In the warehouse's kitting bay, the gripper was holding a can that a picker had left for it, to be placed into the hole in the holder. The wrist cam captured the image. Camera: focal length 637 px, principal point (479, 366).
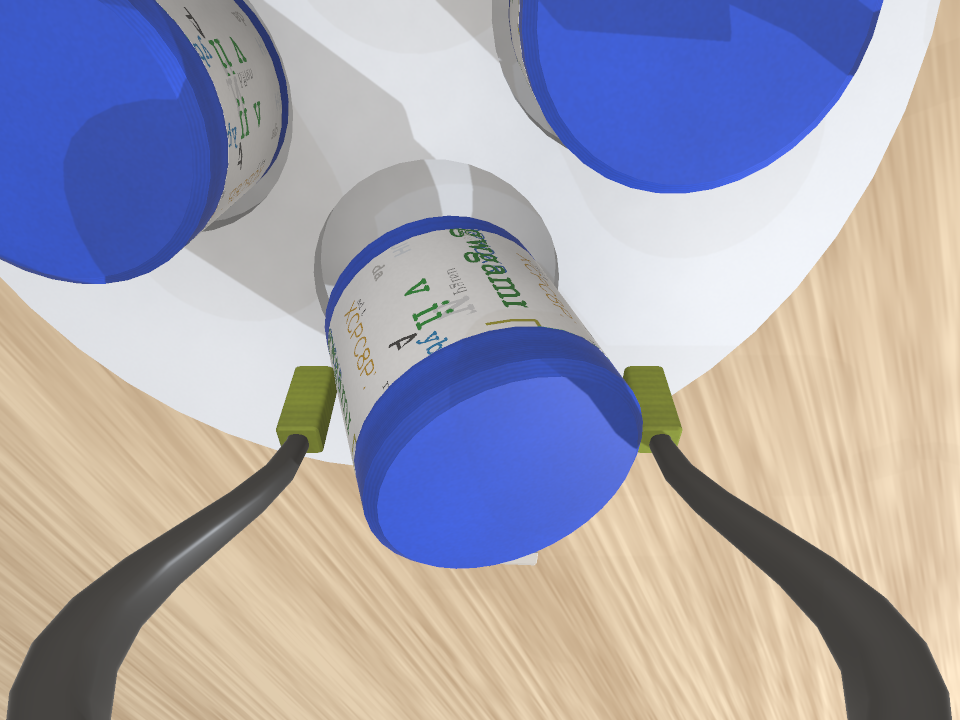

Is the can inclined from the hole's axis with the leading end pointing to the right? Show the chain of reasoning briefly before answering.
Leading end at (436, 314)
50 mm back along its center line: (508, 472)
If it were straight, that would be at (418, 447)
The difference has a component of 94.6 px to the right
At about 5.86 px/mm, that's 94.6 / 5.86 = 16.1 mm
Its rear end leans asin(16.1 / 50) = 19° that way, so its leading end points to the left
Final answer: No
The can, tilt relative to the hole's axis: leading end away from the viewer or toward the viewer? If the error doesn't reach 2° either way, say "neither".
Toward
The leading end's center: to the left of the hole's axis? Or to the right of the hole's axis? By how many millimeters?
0.8 mm right
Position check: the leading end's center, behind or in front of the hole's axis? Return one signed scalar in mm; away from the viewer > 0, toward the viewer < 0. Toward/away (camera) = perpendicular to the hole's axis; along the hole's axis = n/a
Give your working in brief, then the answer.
Leading end at (436, 314), hole at (436, 284)
Gap along the axis ≈ 8.2 mm
Pushed straight in, it lands at (437, 299)
Its miss has a component of 14.7 px away from the viewer
Scale that way ≈ 3.79 px/mm
Offset = 14.7 / 3.79 = 3.9 mm
Final answer: 3.9
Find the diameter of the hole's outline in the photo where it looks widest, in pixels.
245
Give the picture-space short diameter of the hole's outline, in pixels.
225
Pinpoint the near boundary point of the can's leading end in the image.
(452, 220)
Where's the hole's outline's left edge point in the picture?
(314, 266)
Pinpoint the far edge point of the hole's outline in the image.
(423, 385)
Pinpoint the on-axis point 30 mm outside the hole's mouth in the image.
(428, 344)
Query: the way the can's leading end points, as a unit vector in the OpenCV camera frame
[-0.30, -0.61, 0.73]
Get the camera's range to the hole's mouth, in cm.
15.5 cm
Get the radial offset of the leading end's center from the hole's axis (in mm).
4.0
